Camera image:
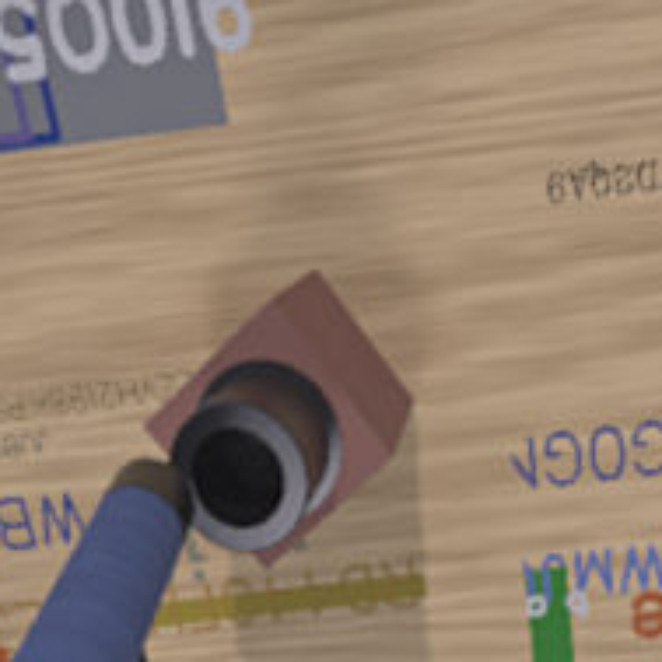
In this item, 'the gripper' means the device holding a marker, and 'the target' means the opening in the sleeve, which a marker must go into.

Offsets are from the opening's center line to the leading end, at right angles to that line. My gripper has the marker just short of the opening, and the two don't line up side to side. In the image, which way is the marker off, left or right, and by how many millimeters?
Left, 10 mm

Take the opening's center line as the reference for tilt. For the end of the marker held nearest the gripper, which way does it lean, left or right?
right

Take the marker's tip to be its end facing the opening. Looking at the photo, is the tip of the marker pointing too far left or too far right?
It's pointing too far left.

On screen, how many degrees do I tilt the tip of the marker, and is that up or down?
6°, down

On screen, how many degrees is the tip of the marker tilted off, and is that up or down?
6°, up
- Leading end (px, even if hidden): (153, 499)
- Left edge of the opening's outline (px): (191, 479)
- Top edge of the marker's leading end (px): (147, 462)
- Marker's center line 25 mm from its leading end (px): (125, 559)
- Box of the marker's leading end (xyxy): [117, 462, 189, 535]
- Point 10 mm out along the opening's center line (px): (227, 492)
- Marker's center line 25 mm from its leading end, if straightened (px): (114, 539)
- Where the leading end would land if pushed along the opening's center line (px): (177, 475)
